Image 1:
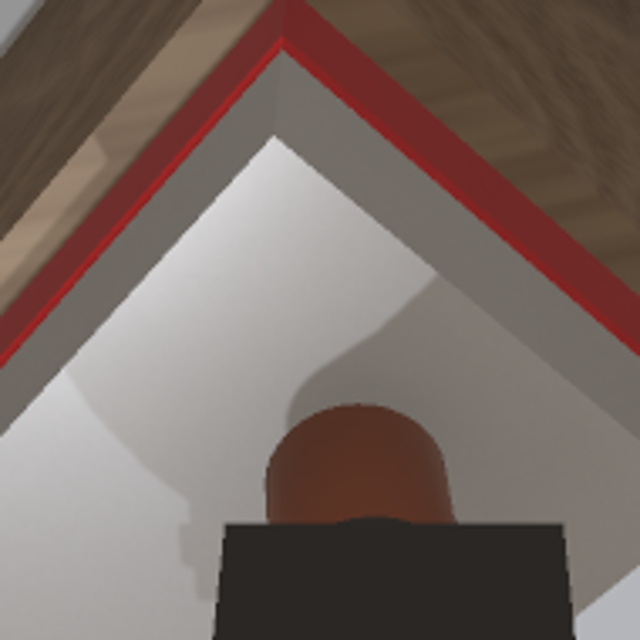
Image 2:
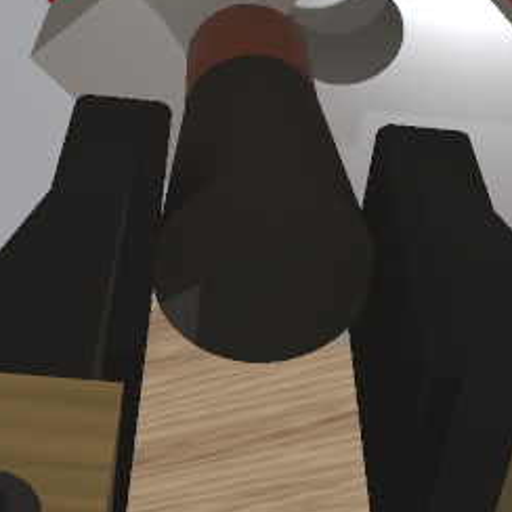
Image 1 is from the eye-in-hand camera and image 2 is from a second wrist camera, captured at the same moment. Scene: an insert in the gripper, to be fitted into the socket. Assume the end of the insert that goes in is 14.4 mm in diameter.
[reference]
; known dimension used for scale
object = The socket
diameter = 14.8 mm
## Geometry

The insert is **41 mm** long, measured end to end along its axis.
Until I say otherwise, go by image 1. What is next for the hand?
Tilt the insert's rear end 5° to the left, pivoting on its tip. Shift the insert 2.6 mm to the right and 11.6 mm further from the camera. Then slide it straight in.
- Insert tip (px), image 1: [355, 476]
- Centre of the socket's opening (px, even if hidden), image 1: [385, 562]
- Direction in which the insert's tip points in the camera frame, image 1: [-0.08, -0.70, 0.70]
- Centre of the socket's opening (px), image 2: [343, 33]
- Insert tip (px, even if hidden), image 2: [247, 57]
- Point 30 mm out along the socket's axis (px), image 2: [370, 183]
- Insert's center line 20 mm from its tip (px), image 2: [254, 142]
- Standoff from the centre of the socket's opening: 4.1 mm
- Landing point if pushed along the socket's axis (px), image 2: [247, 40]
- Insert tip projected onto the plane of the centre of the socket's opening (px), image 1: [355, 447]
